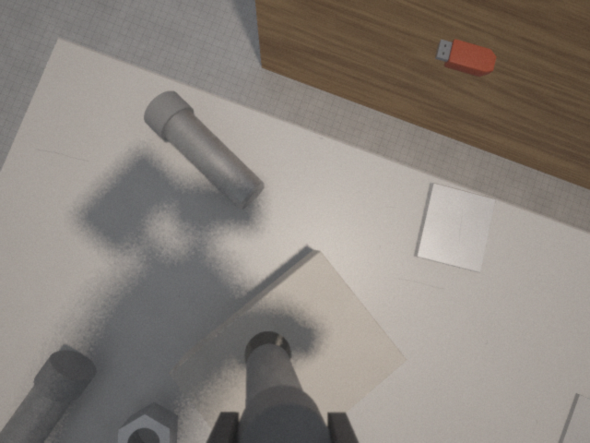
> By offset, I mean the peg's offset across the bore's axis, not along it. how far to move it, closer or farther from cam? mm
closer, 2.5 mm
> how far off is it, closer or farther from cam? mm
farther, 2.5 mm
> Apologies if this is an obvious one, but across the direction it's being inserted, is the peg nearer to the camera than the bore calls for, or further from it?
further
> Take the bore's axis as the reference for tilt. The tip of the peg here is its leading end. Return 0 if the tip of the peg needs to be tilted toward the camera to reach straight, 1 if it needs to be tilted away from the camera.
0
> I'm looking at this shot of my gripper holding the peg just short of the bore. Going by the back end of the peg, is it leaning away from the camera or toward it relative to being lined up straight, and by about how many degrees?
Toward the camera, 4°
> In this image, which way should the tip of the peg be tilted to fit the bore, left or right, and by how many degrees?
Right, 5 degrees
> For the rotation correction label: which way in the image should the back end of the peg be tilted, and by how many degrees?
Left, 5°
